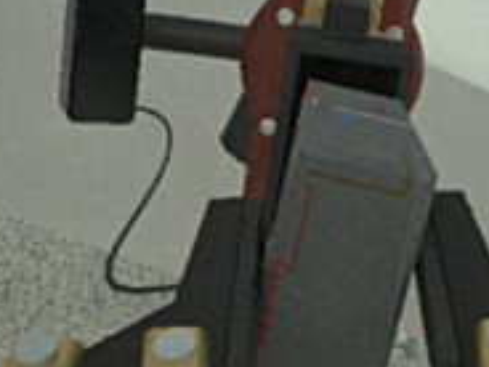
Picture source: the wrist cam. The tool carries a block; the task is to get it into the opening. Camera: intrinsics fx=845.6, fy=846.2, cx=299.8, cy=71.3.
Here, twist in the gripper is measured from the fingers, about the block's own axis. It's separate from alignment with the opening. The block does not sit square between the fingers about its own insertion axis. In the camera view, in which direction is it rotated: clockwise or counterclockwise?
Clockwise
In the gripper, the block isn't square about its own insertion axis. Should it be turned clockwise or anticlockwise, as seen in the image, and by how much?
anticlockwise, 15.6°
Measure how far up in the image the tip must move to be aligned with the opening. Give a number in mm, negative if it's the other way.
+3.0
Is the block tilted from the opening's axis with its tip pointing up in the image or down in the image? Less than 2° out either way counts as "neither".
neither
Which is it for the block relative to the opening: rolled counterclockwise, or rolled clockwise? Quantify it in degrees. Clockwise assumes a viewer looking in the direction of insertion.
clockwise, 4.3°
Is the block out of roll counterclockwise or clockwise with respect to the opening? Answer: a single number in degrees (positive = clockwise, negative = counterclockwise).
+4.3
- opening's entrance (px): [335, 149]
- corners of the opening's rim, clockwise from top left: [299, 51], [401, 67], [370, 244], [271, 227]
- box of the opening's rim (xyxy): [271, 51, 401, 244]
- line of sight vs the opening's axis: 13.2°
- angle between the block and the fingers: 17.6°
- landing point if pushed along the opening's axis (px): [334, 164]
